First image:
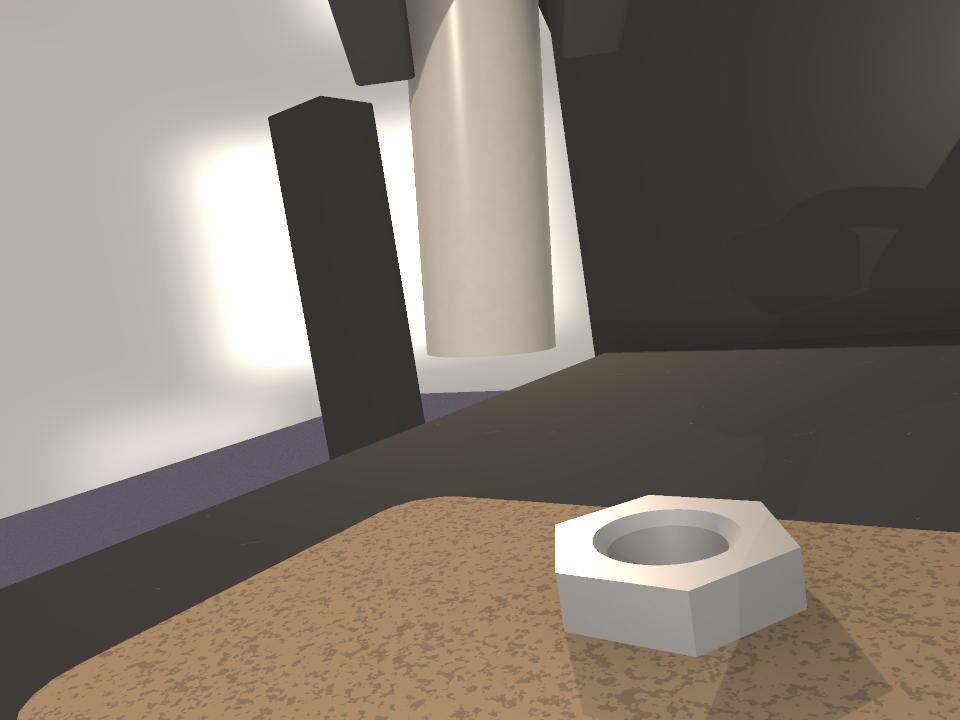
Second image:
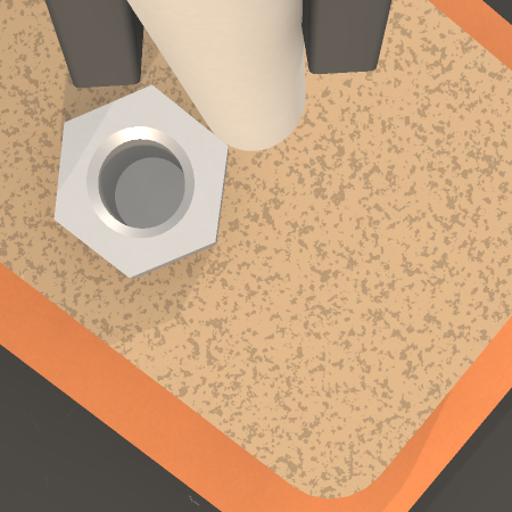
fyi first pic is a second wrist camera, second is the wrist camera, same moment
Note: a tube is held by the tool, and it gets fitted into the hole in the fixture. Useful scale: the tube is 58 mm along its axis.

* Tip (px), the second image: (252, 96)
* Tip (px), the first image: (491, 349)
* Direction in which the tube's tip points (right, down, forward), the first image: [0.06, 0.99, 0.11]
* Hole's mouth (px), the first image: (665, 534)
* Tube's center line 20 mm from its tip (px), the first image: (478, 138)
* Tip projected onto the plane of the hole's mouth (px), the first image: (527, 584)
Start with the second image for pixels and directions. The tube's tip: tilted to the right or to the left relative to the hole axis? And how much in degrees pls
Right, 5.2°
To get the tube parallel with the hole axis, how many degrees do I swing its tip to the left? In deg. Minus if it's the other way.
5.2
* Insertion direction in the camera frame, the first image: [0.15, 0.98, 0.11]
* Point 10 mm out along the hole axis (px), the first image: (653, 447)
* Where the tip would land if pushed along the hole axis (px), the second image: (249, 133)
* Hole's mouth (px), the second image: (140, 182)
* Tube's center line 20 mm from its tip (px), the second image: (238, 49)
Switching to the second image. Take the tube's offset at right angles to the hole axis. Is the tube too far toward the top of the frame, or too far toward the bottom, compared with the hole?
Too far toward the top
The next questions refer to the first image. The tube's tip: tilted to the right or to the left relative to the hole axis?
Left
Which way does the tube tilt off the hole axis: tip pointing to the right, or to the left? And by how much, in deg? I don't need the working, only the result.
Left, 5.1°
